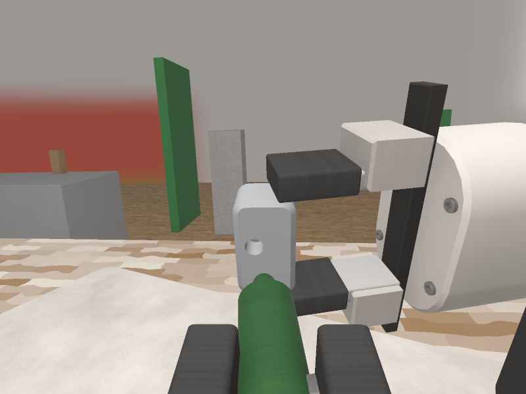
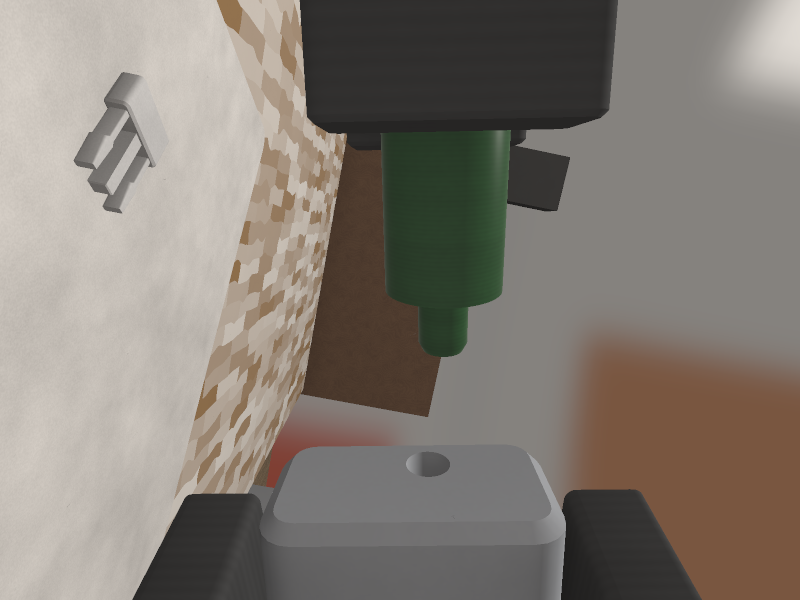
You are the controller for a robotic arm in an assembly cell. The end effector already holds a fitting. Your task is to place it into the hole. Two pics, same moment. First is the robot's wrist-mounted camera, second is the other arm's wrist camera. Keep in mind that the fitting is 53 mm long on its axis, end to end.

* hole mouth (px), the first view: (254,247)
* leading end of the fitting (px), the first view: (263,280)
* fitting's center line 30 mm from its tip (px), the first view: (273,379)
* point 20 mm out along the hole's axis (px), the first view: (250,286)
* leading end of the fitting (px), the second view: (442,348)
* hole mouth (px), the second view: (428,463)
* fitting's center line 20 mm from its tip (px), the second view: (444,191)
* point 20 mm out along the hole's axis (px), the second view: (427,334)
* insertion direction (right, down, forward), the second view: [0.02, 0.97, 0.24]
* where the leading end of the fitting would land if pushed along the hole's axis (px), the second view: (442,479)
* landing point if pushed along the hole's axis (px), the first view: (265,242)
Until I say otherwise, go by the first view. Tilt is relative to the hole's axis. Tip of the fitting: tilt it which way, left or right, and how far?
6° to the right
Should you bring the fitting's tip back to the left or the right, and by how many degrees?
The right, 6°
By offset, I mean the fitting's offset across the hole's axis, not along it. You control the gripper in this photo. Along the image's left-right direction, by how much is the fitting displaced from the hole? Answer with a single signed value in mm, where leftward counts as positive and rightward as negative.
-3.7 mm
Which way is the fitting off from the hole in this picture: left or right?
right
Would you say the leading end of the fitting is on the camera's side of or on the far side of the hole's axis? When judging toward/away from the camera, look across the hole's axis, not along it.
camera's side
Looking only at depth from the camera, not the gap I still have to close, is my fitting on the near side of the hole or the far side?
It's on the near side.
